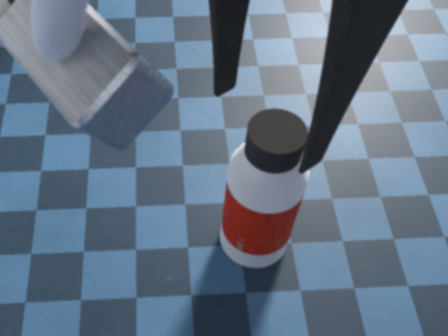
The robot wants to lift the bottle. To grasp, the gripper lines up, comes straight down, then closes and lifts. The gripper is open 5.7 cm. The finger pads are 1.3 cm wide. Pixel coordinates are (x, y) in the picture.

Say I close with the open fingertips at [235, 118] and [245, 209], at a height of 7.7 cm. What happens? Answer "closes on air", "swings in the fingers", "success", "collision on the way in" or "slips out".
slips out
